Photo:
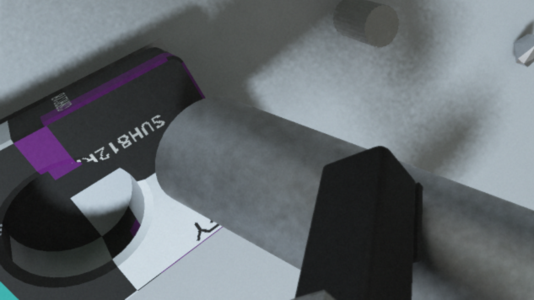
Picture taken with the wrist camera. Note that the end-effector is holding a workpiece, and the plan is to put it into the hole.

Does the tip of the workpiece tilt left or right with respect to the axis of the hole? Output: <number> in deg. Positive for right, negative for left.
-18
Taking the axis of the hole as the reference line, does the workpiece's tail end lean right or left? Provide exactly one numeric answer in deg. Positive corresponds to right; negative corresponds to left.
18
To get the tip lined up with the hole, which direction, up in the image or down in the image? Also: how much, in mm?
down, 17.8 mm
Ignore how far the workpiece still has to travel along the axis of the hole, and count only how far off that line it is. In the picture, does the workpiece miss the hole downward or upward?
It misses upward in the picture.
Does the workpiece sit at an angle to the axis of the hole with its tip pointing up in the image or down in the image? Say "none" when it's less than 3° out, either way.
up
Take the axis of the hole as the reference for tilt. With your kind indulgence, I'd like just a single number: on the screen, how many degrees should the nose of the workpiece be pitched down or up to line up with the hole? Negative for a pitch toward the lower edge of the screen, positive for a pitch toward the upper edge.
-7°
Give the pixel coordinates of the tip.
(207, 149)
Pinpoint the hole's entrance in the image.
(79, 221)
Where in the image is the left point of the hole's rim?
(2, 242)
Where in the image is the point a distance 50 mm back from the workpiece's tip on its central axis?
(337, 208)
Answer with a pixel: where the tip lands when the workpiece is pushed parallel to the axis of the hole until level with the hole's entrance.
(192, 136)
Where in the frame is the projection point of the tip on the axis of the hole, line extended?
(87, 242)
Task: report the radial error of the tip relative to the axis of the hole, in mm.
36.2 mm
